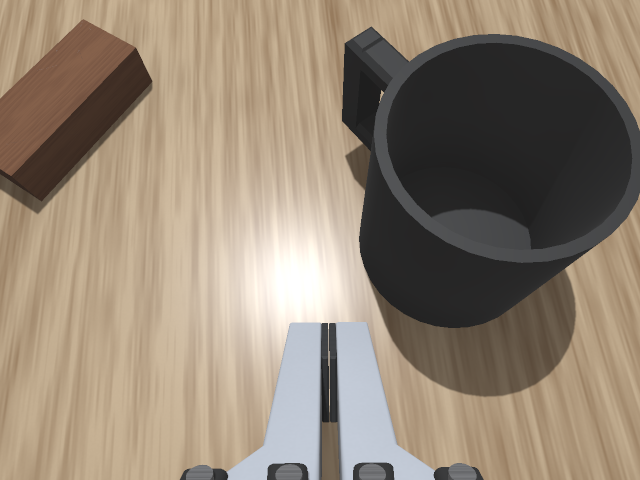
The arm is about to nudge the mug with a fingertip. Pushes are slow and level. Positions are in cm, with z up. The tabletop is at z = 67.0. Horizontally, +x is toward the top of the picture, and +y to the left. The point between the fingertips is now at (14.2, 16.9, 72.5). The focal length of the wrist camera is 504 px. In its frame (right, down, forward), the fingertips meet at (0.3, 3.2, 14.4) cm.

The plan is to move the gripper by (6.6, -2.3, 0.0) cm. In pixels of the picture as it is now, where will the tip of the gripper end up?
(396, 153)

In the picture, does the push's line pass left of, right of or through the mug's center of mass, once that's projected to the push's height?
Left of it

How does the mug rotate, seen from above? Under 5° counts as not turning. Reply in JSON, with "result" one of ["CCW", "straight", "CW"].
{"result": "CW"}
